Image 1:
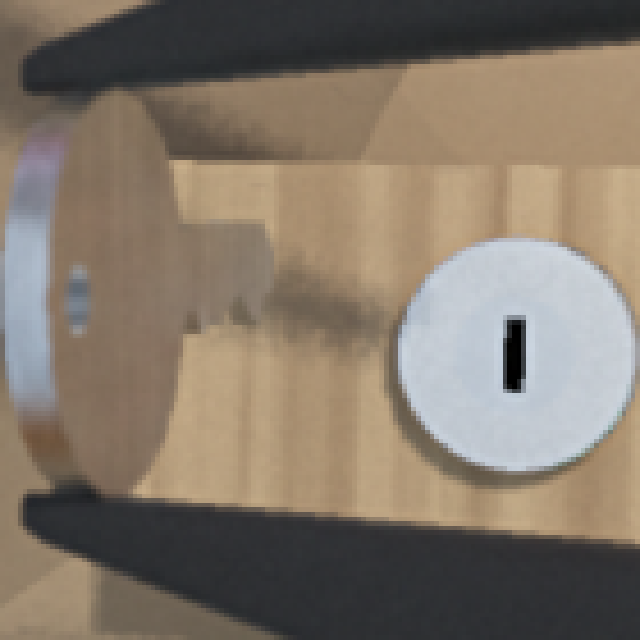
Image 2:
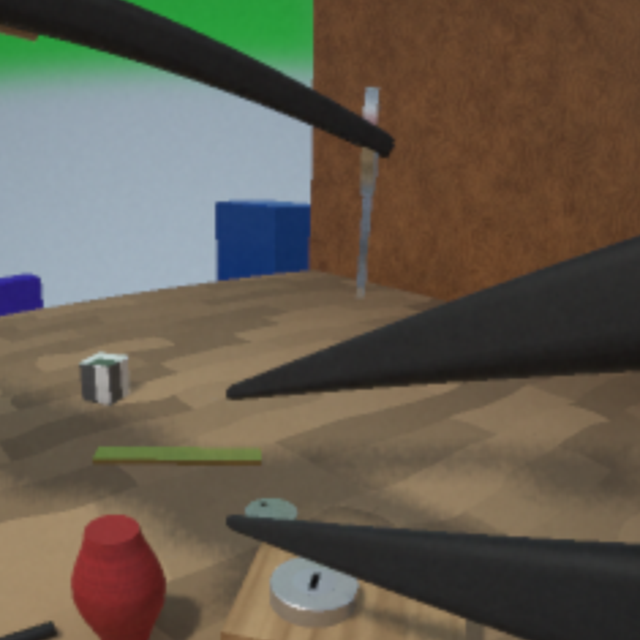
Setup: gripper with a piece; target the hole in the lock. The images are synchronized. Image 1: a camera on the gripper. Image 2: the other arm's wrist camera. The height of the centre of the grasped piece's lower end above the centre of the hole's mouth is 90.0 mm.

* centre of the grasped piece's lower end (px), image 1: (263, 270)
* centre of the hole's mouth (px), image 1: (514, 354)
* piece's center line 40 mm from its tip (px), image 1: (84, 295)
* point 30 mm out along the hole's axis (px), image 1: (473, 362)
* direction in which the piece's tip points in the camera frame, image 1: [0.37, -0.05, 0.93]
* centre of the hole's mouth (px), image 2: (314, 581)
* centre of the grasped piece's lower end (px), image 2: (360, 297)
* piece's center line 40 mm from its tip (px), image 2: (371, 129)
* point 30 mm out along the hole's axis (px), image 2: (321, 498)
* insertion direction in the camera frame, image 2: [0.00, 0.90, 0.44]
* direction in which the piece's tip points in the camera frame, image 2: [-0.04, 0.91, 0.41]
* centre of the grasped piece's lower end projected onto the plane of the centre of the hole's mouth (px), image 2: (333, 602)
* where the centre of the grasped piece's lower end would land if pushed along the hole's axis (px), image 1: (455, 278)

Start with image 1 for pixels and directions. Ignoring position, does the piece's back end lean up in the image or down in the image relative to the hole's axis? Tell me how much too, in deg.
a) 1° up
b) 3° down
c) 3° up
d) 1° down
b

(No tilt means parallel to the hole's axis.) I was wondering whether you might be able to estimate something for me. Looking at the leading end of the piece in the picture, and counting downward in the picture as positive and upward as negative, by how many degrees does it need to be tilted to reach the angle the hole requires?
+3°

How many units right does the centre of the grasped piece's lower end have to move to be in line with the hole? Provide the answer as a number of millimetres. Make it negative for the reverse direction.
7

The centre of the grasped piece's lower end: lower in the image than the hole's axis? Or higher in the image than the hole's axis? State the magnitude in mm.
higher, 9 mm

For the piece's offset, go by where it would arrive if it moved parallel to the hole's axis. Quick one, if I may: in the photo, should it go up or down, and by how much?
Down, 9 mm

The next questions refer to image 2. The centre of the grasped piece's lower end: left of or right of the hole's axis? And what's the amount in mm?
right, 6 mm

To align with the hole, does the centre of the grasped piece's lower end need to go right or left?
left

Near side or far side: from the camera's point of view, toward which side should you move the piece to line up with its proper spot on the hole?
Far side
